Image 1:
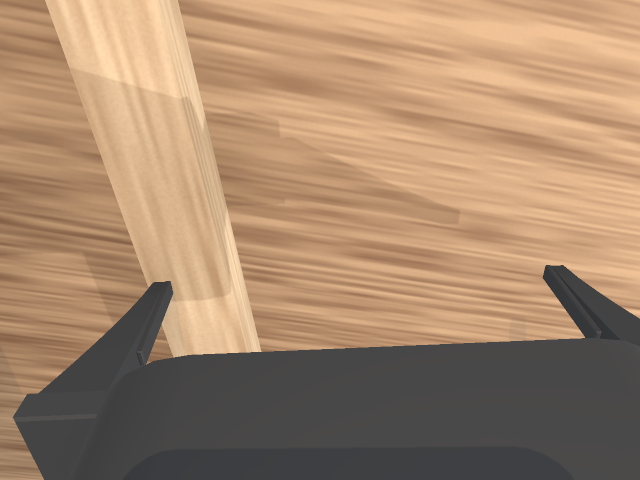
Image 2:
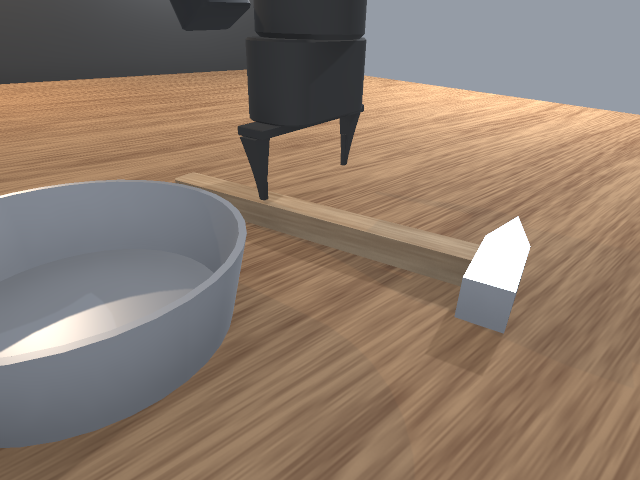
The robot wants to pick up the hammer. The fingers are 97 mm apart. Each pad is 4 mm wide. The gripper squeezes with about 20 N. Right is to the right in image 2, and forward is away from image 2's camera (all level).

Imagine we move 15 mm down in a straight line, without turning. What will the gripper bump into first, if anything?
The hammer
